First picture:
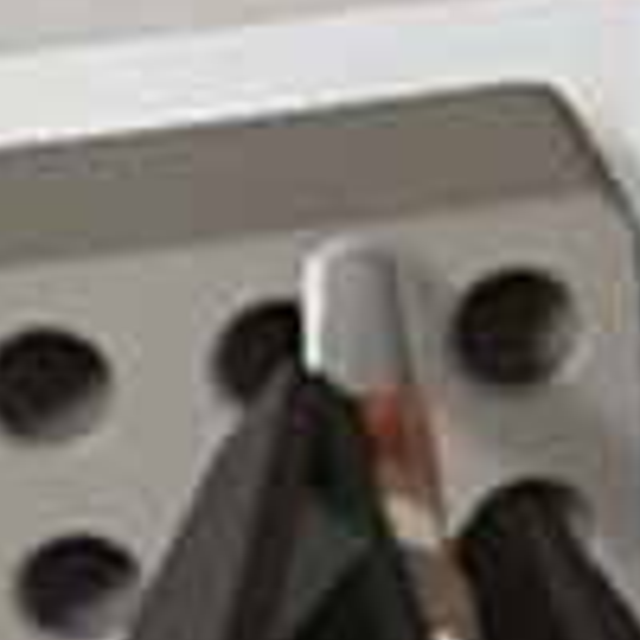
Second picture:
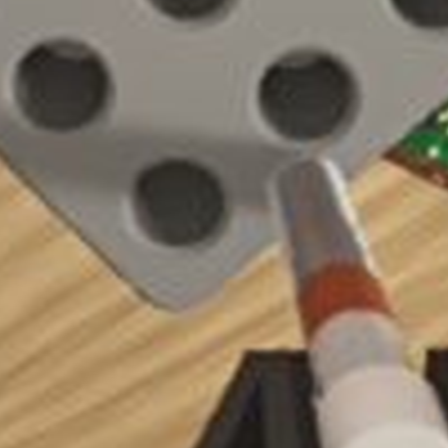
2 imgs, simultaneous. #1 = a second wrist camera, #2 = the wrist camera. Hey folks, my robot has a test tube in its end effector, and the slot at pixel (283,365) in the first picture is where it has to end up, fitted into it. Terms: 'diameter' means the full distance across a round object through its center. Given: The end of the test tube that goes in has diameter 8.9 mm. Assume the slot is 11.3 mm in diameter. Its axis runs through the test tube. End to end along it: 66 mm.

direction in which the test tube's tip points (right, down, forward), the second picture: [-0.06, -0.23, 0.97]
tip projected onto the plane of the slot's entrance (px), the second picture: (302, 181)
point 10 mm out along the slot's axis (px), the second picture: (310, 129)
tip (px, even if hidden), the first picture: (357, 280)
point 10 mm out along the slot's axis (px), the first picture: (290, 415)
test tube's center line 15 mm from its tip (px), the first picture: (363, 351)
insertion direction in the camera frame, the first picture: [-0.01, -0.22, 0.98]
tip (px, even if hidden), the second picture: (303, 184)
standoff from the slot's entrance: 0.1 cm

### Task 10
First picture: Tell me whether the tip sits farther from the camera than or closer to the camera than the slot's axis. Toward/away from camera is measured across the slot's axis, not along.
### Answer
closer

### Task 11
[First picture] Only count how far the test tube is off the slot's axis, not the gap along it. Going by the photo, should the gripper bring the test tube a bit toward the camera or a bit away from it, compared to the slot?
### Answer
A bit away from the camera, 7 mm.
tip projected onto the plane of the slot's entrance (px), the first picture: (356, 274)

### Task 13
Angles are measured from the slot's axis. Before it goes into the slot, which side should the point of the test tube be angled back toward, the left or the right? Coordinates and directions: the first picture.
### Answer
It should be angled back toward the left.

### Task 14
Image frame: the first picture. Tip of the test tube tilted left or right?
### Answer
Right

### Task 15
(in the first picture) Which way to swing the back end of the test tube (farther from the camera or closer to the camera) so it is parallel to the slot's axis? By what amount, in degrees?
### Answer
1° farther
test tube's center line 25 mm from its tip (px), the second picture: (330, 271)
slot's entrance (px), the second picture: (305, 99)

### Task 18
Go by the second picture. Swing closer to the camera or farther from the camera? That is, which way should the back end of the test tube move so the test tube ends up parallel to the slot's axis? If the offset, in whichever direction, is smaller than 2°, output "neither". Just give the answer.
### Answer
neither
